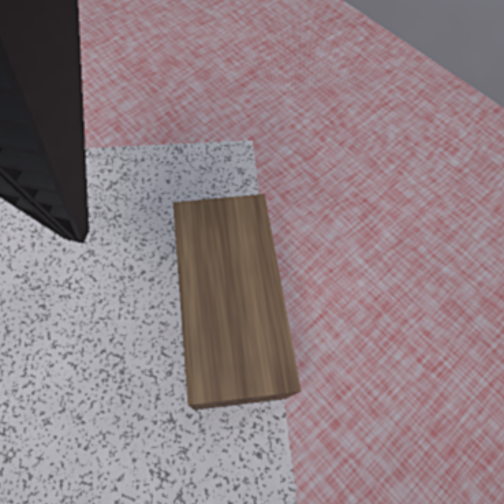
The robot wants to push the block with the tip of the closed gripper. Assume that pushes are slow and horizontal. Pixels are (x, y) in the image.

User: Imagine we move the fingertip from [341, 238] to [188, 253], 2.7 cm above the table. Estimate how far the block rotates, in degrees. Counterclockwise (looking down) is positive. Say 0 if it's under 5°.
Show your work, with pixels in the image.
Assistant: In the image, it goes mostly left.
The center of mass is at [229, 301].
The push's line passes above the center of mass.
Pushing left, above the center of mass, turns it counterclockwise.
Answer: 44
